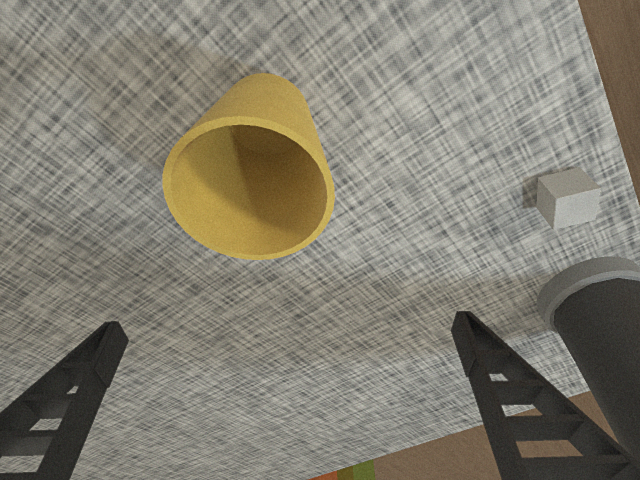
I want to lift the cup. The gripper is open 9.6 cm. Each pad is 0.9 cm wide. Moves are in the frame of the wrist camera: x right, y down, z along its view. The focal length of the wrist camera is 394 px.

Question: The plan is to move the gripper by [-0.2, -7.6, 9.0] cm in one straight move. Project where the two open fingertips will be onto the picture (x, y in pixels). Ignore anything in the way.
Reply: [205, 145] and [390, 139]

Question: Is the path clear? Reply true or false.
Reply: false
